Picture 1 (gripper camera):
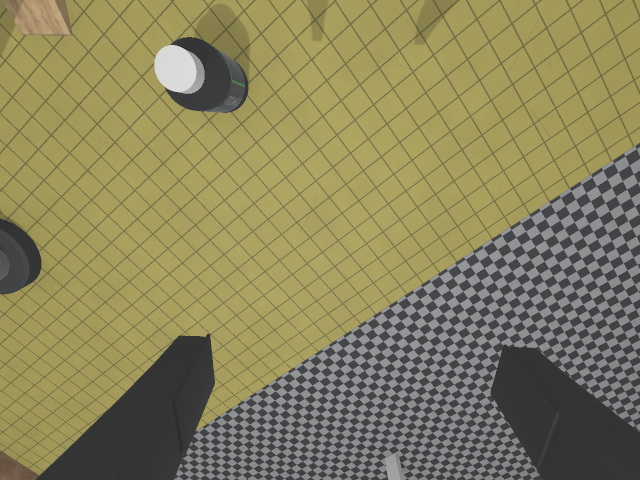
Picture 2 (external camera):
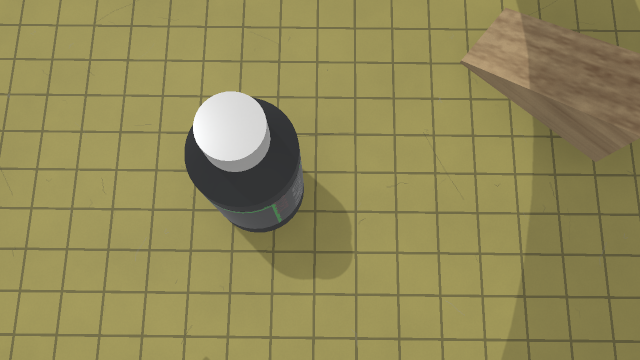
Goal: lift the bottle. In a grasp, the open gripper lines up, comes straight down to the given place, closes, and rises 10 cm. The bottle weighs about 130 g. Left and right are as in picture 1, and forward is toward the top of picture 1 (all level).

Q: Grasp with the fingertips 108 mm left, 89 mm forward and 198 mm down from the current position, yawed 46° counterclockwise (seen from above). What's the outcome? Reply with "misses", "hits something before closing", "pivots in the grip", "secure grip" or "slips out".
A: secure grip
